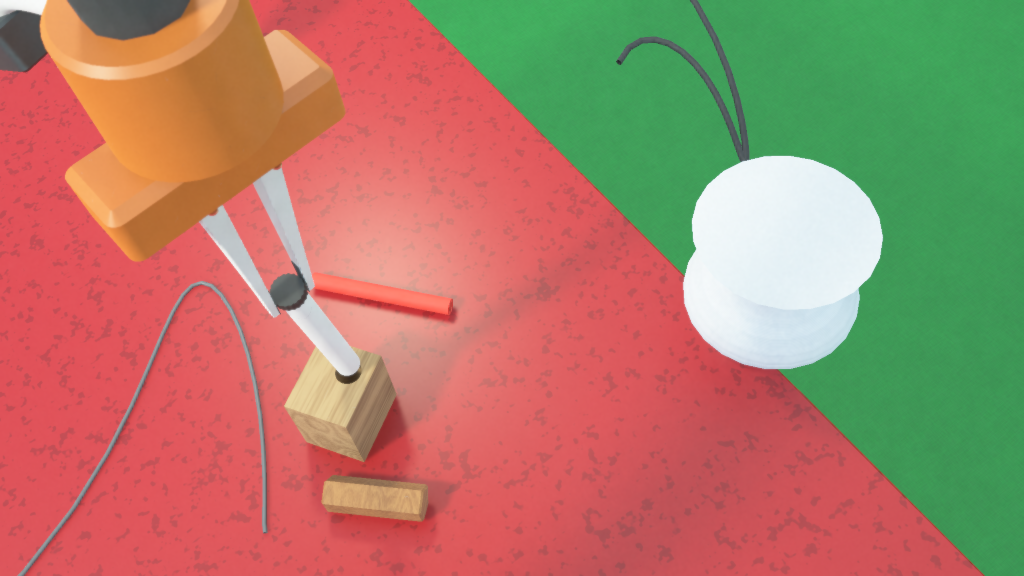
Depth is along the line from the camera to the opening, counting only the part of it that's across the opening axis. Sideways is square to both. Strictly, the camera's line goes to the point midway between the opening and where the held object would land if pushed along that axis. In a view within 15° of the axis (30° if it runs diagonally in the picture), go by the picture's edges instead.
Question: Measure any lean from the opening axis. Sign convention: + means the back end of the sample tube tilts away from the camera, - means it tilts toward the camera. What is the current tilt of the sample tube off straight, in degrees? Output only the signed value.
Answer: -5
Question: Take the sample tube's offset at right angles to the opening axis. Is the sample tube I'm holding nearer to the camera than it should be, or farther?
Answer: It's farther than it should be.
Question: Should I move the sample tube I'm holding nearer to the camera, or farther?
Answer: I should move it nearer.
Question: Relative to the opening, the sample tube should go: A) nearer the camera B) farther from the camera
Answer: A
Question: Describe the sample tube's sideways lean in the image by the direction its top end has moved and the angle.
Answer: Left, 6°
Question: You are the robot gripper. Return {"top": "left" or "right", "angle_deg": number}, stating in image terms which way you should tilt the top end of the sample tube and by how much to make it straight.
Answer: {"top": "right", "angle_deg": 6}
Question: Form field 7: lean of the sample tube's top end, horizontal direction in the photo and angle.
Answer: Left, 6°
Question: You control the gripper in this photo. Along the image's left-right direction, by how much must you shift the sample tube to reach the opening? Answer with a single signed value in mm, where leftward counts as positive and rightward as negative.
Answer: +2.0 mm
